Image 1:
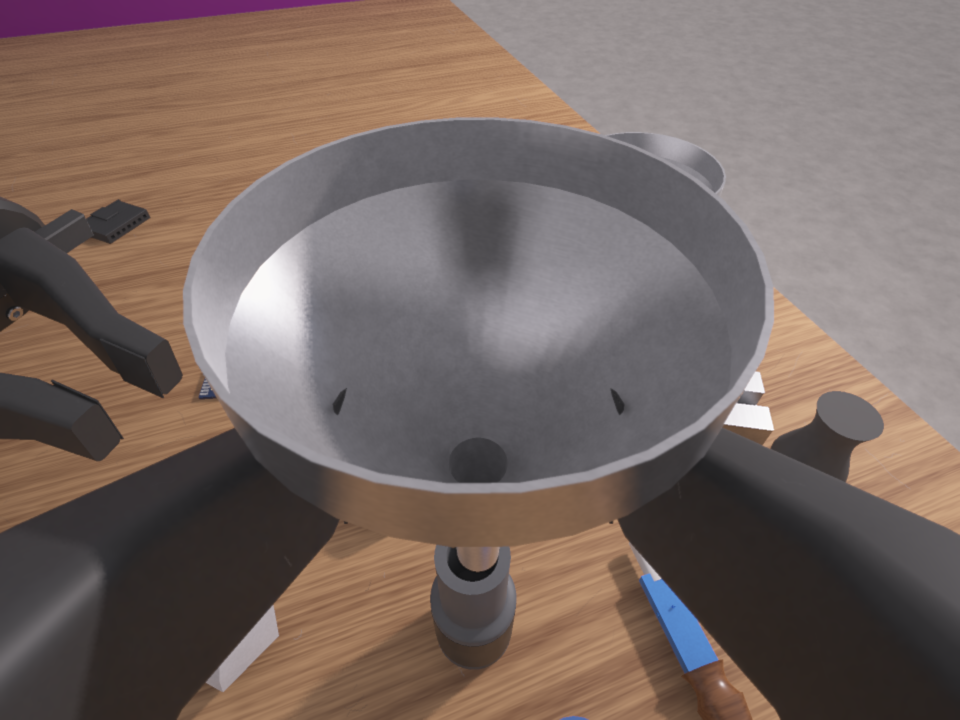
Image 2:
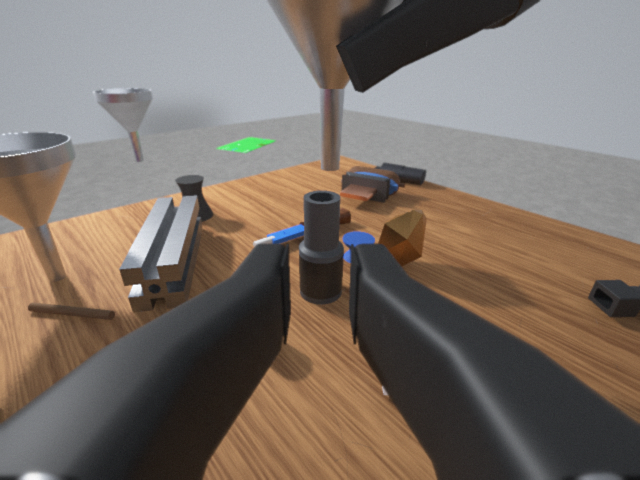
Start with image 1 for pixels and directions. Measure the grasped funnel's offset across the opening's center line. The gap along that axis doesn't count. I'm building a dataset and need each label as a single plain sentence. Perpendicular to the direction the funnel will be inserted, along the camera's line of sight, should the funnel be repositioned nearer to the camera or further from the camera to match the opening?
It should be repositioned further from the camera.
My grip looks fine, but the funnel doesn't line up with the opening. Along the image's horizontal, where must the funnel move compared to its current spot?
To the left of it.
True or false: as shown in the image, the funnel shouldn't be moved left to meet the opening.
False
